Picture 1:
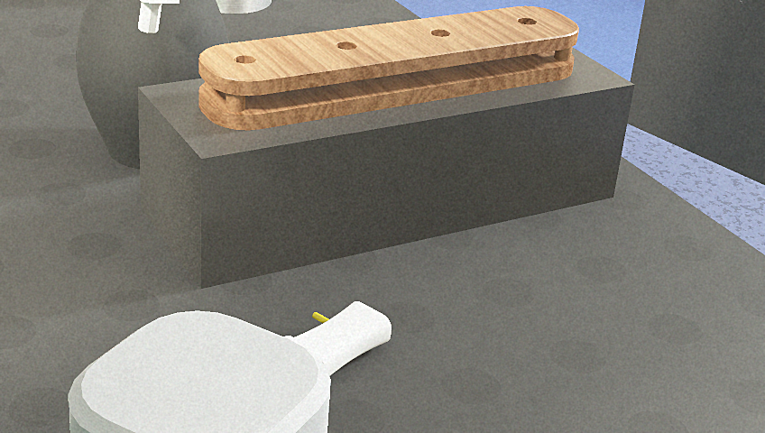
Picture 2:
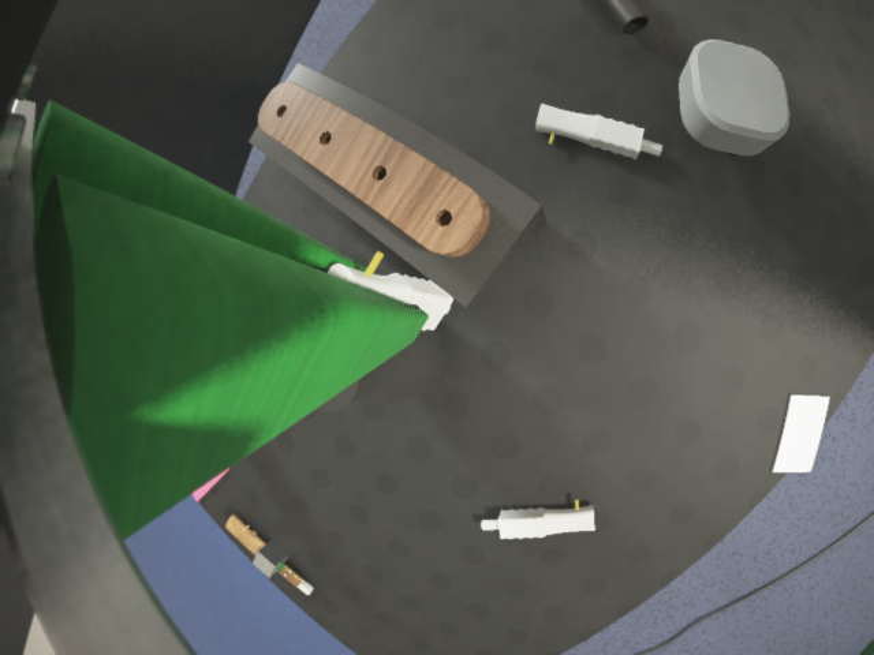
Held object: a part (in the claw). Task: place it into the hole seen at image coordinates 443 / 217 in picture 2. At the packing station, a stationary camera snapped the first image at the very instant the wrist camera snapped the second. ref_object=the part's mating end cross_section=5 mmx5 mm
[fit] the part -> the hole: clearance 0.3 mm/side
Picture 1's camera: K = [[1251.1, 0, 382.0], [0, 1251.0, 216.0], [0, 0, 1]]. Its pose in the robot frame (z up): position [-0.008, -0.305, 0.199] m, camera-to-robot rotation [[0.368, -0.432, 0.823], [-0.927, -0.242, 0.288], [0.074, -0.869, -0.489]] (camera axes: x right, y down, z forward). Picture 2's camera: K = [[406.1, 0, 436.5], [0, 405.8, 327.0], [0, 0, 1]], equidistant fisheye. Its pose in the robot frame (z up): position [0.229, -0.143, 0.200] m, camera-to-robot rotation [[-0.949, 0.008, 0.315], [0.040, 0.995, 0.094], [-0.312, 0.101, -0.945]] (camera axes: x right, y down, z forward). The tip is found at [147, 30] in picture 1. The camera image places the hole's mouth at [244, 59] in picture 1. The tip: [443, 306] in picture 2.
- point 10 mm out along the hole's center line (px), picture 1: [245, 23]
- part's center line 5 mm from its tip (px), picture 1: [150, 12]
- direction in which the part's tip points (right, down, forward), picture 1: [-0.21, 0.89, 0.41]
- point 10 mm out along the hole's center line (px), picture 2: [434, 212]
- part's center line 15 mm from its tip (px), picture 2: [422, 304]
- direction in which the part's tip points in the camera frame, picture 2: [0.43, 0.00, 0.90]
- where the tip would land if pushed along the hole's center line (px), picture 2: [444, 306]
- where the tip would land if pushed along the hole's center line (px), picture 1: [147, 35]
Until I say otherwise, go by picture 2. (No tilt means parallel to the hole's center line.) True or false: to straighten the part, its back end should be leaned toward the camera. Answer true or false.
true
